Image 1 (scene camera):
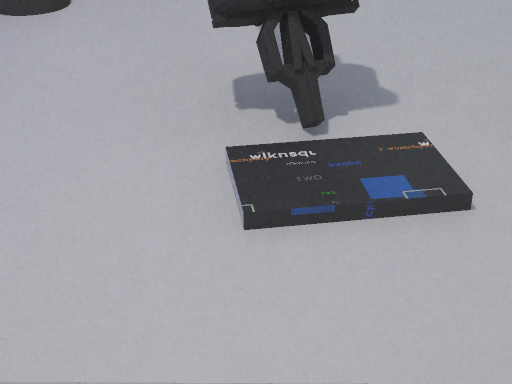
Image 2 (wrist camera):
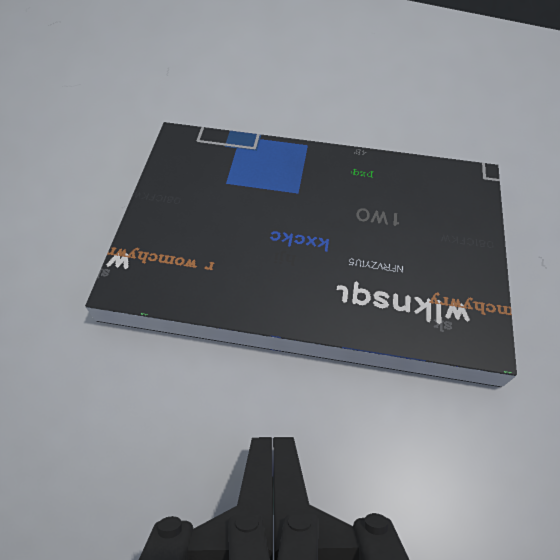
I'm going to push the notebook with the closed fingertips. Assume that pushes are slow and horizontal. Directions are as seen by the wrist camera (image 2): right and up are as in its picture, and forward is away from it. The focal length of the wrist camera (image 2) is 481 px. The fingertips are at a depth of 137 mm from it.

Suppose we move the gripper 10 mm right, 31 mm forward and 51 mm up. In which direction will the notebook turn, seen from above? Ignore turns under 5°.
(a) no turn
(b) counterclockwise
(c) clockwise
a

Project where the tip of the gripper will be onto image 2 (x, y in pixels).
(303, 283)

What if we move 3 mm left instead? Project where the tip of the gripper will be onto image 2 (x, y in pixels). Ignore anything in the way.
(261, 464)
